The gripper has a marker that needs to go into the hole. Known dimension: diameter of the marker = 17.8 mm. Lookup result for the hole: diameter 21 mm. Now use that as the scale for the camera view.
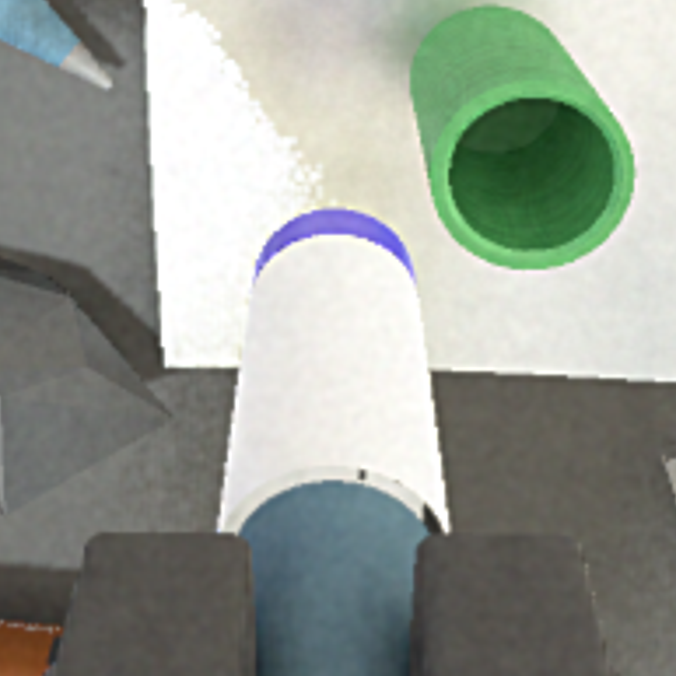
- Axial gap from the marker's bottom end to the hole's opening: 19 mm
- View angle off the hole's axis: 21.4°
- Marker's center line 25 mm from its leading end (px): (333, 388)
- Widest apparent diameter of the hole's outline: 167 px
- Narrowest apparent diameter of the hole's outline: 153 px
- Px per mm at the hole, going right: 8.0
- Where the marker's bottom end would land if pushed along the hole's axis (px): (334, 217)
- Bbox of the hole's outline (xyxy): [449, 99, 616, 253]
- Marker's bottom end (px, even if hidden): (333, 278)

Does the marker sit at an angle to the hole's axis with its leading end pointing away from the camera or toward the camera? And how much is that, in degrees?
0.0°
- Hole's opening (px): (533, 178)
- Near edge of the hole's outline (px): (520, 100)
